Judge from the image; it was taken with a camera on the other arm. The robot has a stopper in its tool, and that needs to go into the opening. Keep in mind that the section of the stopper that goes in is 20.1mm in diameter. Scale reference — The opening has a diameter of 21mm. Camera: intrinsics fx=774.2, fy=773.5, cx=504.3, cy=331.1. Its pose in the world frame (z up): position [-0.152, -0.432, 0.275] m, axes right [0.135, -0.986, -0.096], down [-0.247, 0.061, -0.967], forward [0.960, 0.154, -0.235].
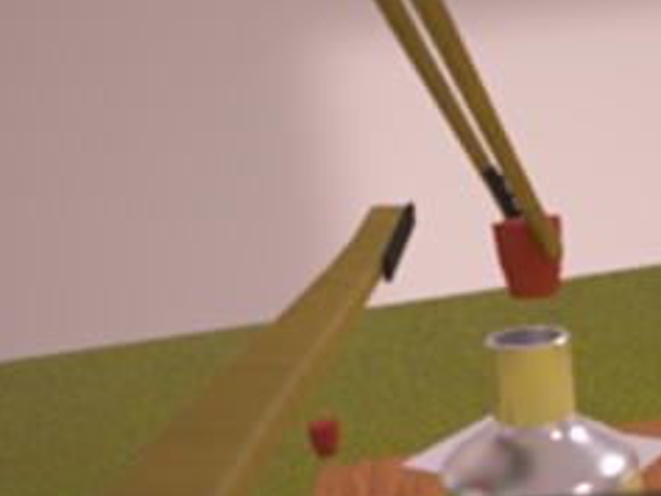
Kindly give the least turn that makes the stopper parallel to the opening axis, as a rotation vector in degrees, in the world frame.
[2, 1, 0]
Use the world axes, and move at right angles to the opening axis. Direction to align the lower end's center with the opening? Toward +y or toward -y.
+y
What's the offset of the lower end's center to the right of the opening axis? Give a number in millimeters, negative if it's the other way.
4
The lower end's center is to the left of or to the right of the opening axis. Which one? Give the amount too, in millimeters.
4 mm right
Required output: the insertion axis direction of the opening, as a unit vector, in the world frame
[0.00, 0.00, -1.00]
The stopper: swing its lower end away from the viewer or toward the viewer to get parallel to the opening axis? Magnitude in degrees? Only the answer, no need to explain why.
0 degrees
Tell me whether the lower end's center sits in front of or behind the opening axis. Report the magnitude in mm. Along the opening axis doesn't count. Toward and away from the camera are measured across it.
Hard to tell from this view: somewhere between 8 mm behind and 23 mm behind. A closer look or another angle would help.
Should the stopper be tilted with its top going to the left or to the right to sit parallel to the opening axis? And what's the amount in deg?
2 degrees right
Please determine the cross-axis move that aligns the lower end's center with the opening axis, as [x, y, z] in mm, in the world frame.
[-10.5, 2.5, 0.0]
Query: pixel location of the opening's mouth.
(526, 336)
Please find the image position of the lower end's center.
(535, 294)
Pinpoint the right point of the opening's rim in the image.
(561, 333)
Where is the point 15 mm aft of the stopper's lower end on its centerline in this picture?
(529, 246)
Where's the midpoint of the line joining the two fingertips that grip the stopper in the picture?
(542, 250)
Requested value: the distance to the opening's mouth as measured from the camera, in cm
23.3 cm
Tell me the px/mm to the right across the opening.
3.3
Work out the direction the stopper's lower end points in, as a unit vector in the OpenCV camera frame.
[0.13, 0.96, 0.24]
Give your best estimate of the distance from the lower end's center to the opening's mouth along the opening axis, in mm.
11
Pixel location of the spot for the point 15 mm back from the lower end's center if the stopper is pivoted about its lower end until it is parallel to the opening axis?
(530, 246)
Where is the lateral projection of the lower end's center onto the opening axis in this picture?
(523, 301)
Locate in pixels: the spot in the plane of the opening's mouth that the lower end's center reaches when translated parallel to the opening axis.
(538, 327)
